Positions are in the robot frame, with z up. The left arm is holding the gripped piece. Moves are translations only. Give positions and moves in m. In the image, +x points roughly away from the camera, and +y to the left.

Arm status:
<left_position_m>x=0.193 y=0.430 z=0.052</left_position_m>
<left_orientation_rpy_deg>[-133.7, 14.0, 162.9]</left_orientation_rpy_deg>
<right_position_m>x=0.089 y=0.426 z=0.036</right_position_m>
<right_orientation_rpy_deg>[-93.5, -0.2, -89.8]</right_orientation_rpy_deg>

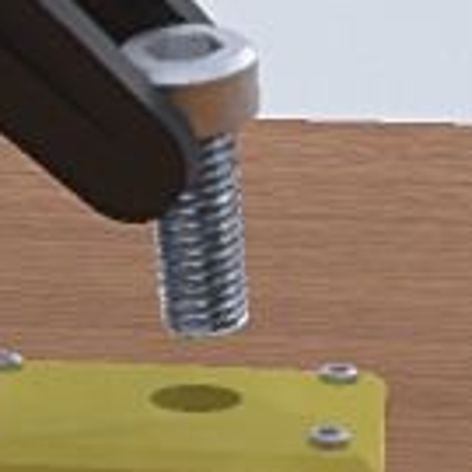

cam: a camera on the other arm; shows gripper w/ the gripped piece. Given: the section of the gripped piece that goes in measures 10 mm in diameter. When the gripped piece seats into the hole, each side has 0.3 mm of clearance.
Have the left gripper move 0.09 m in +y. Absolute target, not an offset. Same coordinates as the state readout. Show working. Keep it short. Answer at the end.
Now at x=0.193 y=0.430 z=0.052
Move by x=0.000 y=0.090 z=0.000
x: 0.193 + 0.000 = 0.193
y: 0.430 + 0.090 = 0.520
z: 0.052 + 0.000 = 0.052
Answer: x=0.193 y=0.520 z=0.052
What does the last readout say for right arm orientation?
[-93.5, -0.2, -89.8]
